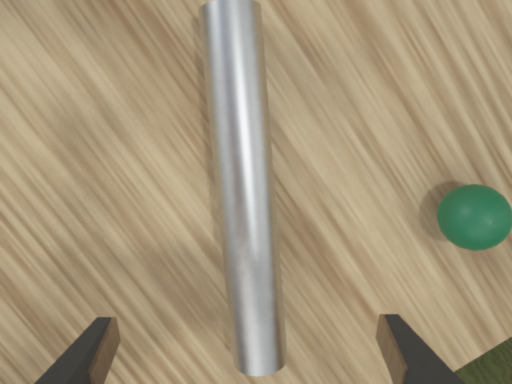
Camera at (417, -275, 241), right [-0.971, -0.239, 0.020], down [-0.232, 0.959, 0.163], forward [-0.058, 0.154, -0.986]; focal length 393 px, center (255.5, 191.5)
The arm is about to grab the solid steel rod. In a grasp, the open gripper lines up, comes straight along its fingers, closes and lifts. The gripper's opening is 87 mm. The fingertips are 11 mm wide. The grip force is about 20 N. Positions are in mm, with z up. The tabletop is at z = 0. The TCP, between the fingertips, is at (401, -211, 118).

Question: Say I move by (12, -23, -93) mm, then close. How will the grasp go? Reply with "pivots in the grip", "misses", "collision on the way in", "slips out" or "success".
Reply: slips out

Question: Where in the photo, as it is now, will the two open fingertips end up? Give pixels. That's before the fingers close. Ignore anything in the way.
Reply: (159, 201) and (314, 201)

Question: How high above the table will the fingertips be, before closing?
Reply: 24 mm
